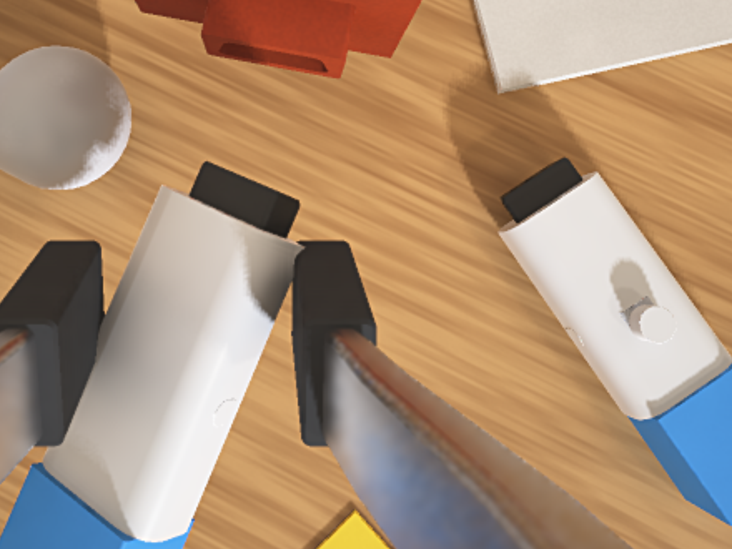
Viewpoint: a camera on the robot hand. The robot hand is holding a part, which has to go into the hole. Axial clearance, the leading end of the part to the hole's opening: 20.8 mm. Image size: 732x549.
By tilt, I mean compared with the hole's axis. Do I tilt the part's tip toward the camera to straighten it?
No.
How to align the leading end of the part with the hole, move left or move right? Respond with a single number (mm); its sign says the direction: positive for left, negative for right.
0.1
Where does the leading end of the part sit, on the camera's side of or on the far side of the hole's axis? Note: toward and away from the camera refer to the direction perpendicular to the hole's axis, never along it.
Camera's side
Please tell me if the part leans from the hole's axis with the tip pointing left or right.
Right
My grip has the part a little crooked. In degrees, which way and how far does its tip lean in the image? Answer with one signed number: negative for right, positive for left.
-11.7°
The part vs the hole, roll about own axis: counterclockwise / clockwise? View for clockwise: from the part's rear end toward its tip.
Counterclockwise
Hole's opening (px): (273, 57)
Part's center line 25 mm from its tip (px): (184, 330)
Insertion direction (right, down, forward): [0.20, -0.97, 0.15]
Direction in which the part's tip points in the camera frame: [0.39, -0.92, 0.06]
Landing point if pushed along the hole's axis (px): (274, 50)
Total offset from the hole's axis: 4.4 mm
